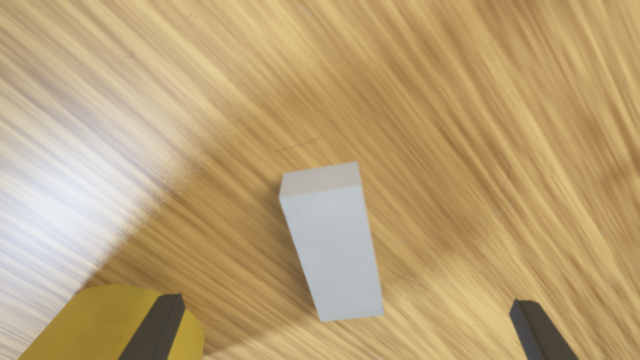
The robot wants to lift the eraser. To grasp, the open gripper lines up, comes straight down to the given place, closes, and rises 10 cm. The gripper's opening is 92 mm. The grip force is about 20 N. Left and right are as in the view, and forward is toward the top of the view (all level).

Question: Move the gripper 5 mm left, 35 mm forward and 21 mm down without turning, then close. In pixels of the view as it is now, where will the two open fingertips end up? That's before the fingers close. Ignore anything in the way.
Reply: (162, 158) and (498, 160)

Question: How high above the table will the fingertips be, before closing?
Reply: 10 mm

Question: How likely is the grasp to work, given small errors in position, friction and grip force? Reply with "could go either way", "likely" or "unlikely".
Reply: unlikely
